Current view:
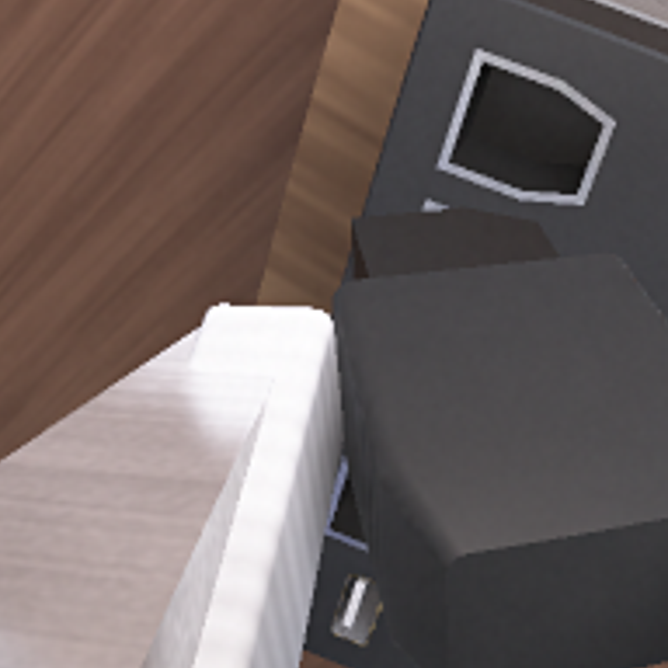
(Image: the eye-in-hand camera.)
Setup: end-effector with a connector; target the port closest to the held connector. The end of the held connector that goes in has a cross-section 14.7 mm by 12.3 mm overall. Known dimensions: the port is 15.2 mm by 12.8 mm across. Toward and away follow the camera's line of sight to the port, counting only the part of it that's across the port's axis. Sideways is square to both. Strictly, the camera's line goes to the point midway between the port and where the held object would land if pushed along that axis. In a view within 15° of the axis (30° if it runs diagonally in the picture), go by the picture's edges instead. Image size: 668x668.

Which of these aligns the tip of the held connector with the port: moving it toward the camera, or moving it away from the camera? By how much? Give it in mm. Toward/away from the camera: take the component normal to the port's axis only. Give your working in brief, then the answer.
Tip at (445, 277), port at (527, 136)
Gap along the axis ≈ 40.5 mm
Pushed straight in, it lands at (527, 136)
Its miss has a component of 0.0 px away from the camera
Scale that way ≈ 8.39 px/mm
Offset = 0.0 / 8.39 = 0.0 mm
Answer: 0.0 mm

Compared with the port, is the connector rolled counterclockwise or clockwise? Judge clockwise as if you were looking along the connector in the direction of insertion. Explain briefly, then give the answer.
Across its tip, its midline runs from (353, 287) to (534, 267)
Matched to the port, that would run from (356, 262) to (529, 291)
So it's rolled about 18° counterclockwise
Answer: Counterclockwise

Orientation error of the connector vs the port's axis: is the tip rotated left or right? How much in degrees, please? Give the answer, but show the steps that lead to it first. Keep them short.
Tip at (445, 277)
30 mm back along its center line: (558, 528)
If it were straight, that would be at (324, 487)
The difference has a component of 225.6 px right
At about 17.64 px/mm, that's 225.6 / 17.64 = 12.8 mm
Its rear end leans asin(12.8 / 30) = 25° that way, so its tip points left
Answer: 25° left

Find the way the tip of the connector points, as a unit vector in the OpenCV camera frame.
[-0.28, -0.44, 0.85]
